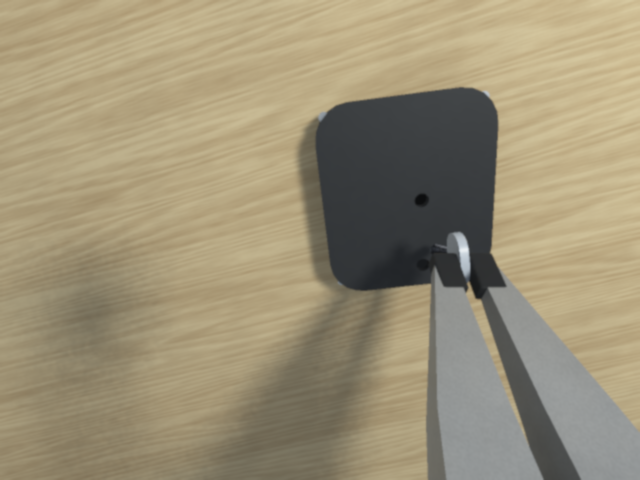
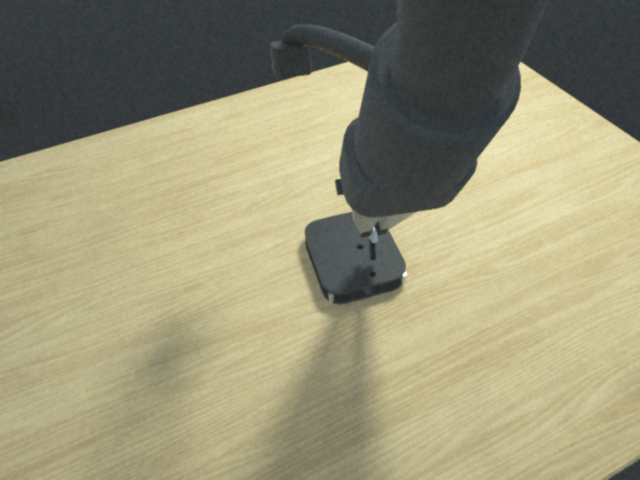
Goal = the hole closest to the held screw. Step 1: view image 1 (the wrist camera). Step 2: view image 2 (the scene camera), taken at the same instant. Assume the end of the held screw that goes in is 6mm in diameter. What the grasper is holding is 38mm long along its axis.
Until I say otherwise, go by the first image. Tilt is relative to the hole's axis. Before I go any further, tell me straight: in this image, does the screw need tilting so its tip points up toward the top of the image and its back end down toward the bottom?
Yes
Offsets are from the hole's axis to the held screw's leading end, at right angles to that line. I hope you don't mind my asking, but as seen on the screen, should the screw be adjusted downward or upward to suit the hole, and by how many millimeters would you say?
Downward, 12.1 mm
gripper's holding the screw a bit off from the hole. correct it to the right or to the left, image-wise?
to the left
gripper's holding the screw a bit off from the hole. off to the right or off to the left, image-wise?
to the right
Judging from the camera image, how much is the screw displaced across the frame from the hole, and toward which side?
3.1 mm toward the right
